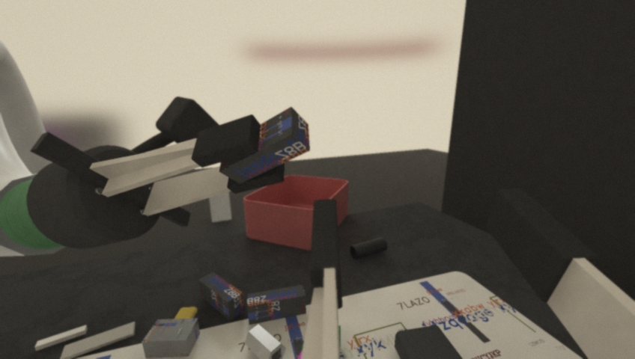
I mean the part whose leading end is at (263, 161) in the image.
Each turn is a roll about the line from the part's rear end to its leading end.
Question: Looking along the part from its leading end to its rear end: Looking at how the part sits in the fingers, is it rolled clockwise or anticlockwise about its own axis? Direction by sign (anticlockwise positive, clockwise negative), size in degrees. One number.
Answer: 12.8
